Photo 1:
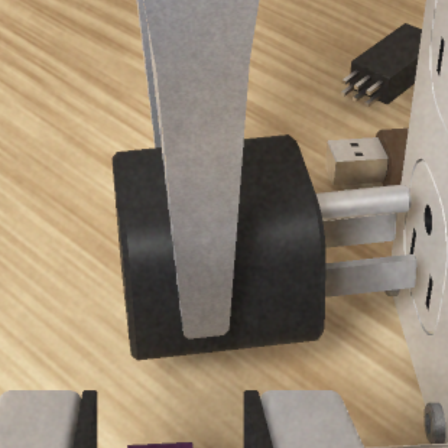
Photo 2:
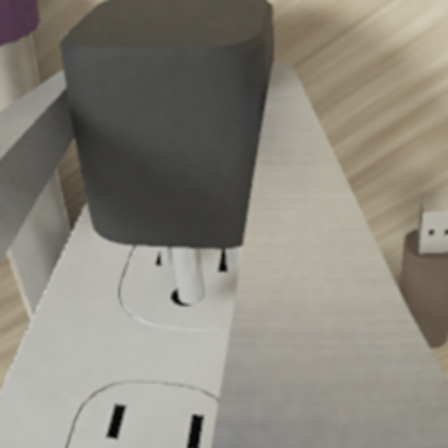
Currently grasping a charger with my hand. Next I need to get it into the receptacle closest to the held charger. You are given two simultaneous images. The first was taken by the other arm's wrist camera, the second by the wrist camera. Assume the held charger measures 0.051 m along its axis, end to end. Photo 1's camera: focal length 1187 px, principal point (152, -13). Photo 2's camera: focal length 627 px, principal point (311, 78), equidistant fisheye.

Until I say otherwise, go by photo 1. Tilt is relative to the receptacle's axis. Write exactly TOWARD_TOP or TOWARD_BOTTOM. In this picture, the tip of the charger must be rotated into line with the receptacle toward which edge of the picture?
TOWARD_BOTTOM

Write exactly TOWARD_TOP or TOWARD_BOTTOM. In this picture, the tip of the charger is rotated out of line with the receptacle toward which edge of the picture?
TOWARD_TOP

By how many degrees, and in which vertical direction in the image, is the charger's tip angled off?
5° up

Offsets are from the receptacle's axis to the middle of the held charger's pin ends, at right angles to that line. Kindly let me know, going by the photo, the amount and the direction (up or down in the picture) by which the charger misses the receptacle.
Up, 4 mm

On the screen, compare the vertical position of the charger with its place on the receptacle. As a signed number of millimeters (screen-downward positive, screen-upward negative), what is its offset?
-4 mm

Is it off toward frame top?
Yes
